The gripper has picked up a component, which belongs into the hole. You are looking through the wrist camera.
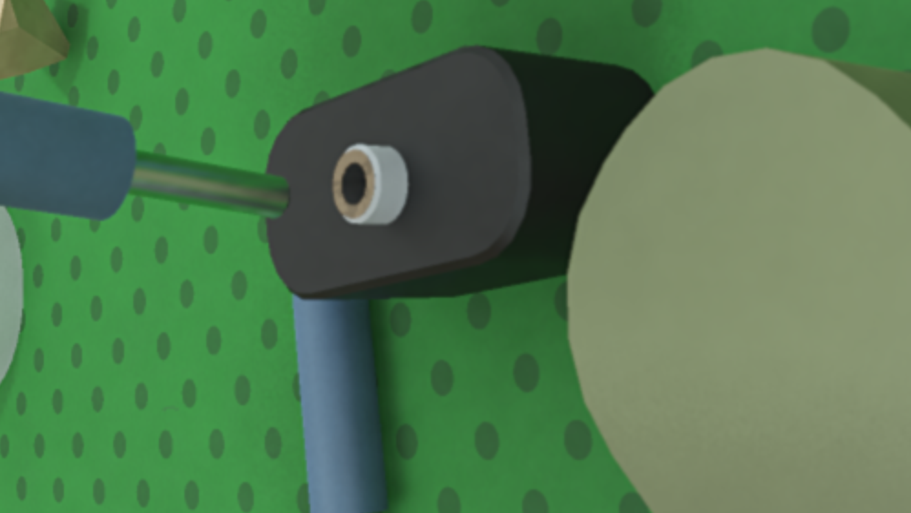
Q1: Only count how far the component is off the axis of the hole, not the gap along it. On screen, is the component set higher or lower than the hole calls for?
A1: lower
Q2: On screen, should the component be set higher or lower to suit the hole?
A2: higher
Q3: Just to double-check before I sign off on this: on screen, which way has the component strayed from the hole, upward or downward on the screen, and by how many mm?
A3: Downward, 1.7 mm
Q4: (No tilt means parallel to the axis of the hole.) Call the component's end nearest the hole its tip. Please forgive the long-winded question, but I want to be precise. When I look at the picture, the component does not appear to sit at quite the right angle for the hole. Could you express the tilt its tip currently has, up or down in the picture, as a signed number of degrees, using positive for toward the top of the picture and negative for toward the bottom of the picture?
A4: -7°
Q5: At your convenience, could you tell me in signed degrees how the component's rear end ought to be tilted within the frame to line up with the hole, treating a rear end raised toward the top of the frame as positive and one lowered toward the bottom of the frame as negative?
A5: -7°
